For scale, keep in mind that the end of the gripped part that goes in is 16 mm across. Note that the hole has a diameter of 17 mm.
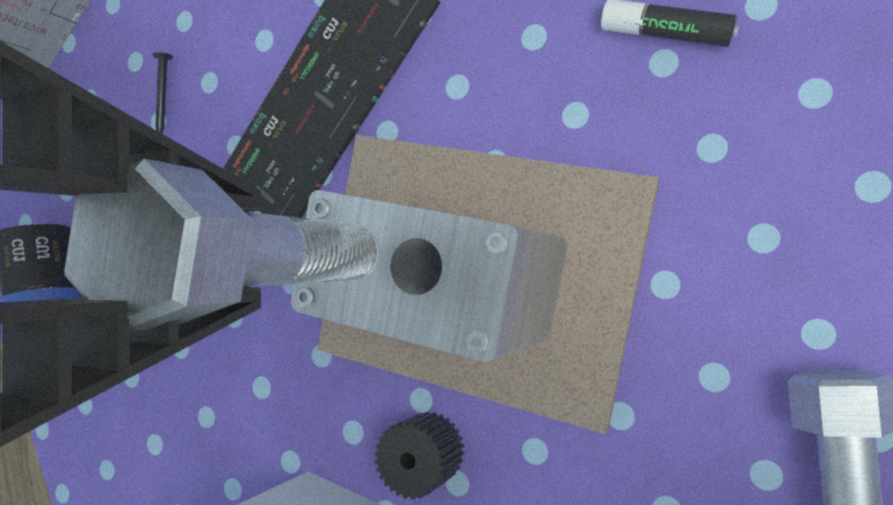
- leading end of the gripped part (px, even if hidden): (354, 251)
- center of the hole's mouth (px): (415, 266)
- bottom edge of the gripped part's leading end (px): (353, 277)
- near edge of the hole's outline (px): (442, 267)
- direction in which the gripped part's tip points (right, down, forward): [0.30, 0.00, 0.95]
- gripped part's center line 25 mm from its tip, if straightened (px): (303, 248)
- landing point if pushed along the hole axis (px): (380, 253)
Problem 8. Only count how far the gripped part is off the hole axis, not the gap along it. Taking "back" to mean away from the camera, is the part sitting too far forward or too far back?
too far back
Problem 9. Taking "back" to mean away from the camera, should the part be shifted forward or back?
forward
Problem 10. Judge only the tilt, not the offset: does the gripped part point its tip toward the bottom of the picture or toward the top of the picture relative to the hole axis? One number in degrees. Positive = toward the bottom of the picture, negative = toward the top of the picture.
-1
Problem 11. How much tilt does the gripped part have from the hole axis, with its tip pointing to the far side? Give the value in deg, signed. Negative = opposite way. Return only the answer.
5
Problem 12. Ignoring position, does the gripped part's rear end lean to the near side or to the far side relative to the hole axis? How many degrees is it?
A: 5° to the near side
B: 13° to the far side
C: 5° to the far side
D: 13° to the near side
A
